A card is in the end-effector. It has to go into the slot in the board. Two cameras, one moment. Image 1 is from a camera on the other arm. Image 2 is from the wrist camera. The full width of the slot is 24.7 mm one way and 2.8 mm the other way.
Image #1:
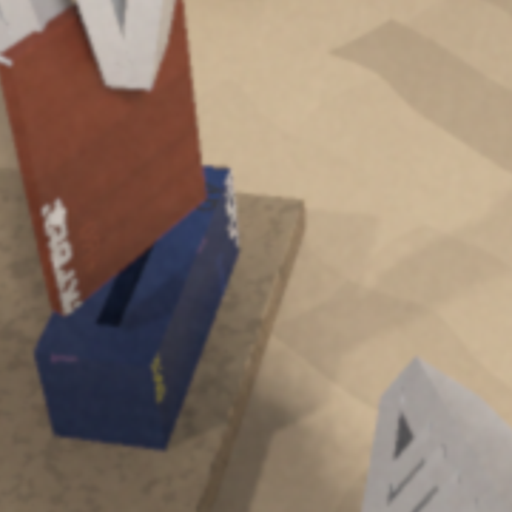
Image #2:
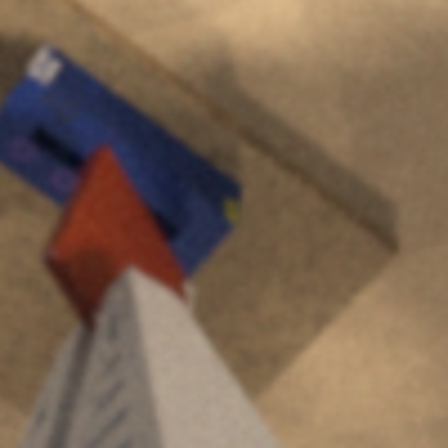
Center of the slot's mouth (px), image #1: (138, 254)
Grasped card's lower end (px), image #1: (131, 253)
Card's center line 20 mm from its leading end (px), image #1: (106, 103)
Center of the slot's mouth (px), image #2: (105, 185)
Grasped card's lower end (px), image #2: (145, 220)
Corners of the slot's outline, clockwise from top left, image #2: (37, 124), (182, 229), (170, 243), (26, 139)
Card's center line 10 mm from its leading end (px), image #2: (134, 253)
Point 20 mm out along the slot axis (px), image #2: (78, 248)
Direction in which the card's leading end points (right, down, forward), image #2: [0.14, -0.42, 0.90]
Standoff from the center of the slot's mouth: 5.9 mm
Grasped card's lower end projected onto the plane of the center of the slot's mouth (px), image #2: (150, 202)
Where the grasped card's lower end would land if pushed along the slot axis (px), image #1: (138, 292)

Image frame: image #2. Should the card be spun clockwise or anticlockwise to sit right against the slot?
anticlockwise

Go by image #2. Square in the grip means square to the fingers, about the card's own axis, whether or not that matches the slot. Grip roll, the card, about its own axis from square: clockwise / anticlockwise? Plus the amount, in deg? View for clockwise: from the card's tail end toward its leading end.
Clockwise, 24 degrees
